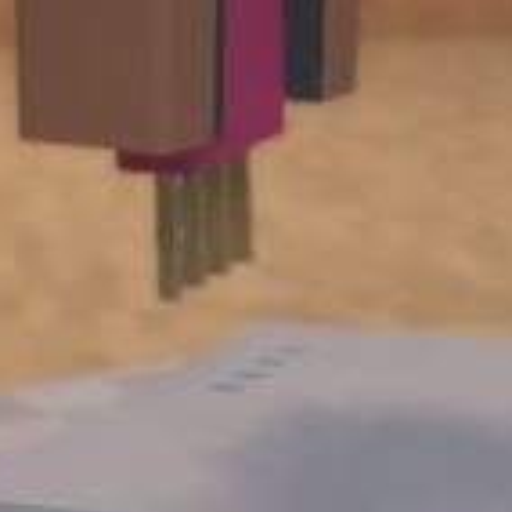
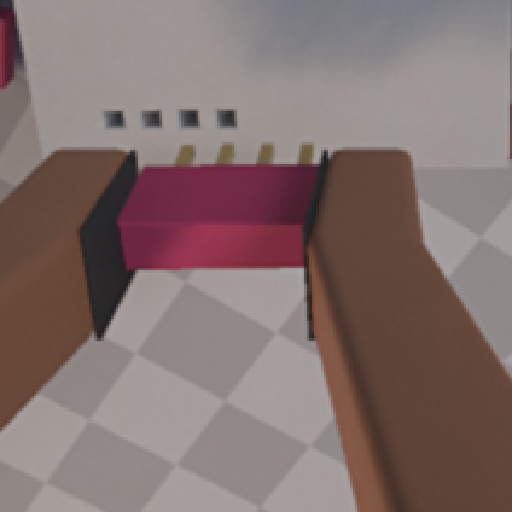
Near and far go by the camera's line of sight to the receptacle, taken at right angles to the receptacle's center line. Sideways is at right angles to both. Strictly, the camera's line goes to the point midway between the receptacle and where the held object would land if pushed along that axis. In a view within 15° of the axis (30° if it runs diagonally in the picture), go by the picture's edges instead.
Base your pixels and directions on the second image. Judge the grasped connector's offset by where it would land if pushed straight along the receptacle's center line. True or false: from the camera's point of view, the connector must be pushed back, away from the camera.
True
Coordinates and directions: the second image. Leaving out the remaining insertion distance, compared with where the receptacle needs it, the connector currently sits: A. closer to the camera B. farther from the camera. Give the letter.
A
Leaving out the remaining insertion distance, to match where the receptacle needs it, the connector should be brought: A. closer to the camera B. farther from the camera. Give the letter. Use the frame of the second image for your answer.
B
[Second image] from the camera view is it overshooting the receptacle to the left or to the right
to the right
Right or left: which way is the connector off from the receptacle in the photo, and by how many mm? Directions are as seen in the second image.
Right, 10.8 mm
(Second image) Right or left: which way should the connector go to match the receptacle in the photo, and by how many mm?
Left, 10.8 mm
